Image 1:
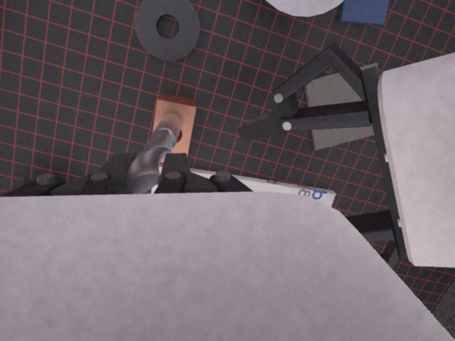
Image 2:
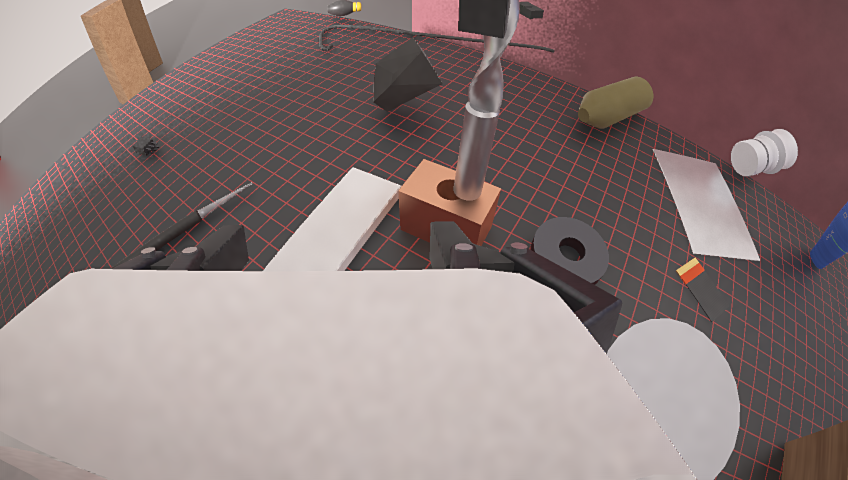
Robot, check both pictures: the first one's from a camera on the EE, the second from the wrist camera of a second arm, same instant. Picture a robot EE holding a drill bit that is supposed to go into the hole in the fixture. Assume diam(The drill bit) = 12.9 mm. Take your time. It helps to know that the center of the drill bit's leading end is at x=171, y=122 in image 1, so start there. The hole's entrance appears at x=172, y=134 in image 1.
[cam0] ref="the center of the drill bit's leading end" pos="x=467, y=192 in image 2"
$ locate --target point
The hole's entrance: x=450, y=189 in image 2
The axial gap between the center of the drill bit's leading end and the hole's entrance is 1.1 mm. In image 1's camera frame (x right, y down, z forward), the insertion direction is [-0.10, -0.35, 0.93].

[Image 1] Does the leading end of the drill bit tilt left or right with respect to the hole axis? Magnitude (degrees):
right, 2°
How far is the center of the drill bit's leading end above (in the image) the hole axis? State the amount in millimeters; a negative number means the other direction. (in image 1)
8
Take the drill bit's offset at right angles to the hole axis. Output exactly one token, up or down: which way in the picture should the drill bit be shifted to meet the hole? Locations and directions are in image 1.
down
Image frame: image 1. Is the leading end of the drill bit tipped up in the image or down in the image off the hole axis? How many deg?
down, 2°
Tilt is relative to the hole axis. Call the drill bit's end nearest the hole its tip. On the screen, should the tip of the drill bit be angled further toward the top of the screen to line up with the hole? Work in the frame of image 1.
Yes
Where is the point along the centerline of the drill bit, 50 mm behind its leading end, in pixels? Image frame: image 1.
x=162, y=142
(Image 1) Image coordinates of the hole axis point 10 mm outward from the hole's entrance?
x=170, y=138
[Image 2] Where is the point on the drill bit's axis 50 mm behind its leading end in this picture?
x=484, y=97
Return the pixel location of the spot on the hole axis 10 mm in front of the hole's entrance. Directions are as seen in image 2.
x=452, y=173
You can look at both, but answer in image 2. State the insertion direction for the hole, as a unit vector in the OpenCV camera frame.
[-0.02, 0.58, 0.81]
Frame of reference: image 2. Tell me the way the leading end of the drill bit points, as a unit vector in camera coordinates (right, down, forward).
[-0.05, 0.60, 0.80]
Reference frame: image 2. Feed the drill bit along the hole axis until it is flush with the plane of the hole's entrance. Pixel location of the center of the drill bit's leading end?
x=466, y=193
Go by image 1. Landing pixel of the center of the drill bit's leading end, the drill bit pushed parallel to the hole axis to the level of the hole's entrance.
x=171, y=122
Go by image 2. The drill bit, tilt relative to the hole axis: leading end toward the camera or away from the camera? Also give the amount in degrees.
toward, 1°
